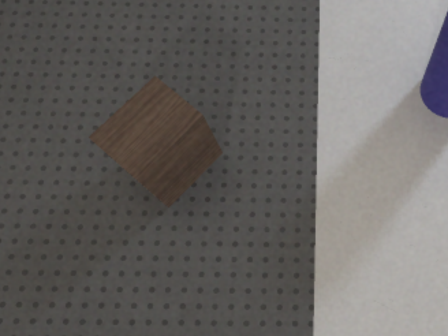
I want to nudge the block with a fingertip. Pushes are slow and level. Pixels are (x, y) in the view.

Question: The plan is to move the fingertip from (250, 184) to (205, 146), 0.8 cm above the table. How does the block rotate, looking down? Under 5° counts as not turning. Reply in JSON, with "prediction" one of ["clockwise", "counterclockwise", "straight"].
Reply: {"prediction": "counterclockwise"}
